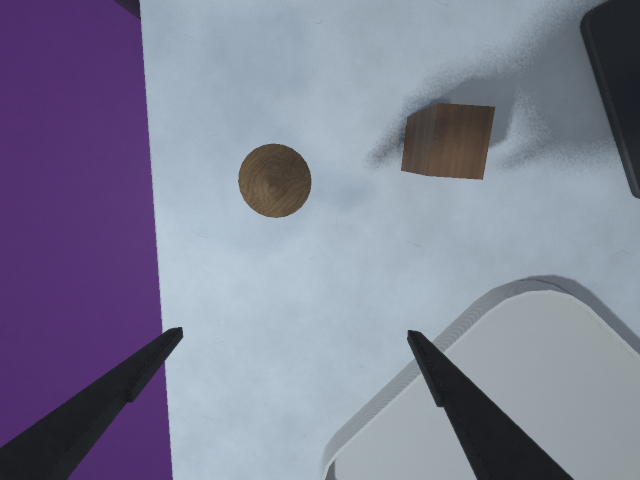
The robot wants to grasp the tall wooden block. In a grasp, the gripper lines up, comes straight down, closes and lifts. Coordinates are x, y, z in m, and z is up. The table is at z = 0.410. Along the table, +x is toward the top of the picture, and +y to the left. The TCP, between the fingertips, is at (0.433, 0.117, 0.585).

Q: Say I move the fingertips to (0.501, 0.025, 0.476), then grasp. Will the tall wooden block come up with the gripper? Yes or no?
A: Yes

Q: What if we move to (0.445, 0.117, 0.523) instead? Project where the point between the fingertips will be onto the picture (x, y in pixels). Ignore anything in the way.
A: (303, 255)

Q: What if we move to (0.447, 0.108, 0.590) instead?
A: (319, 305)
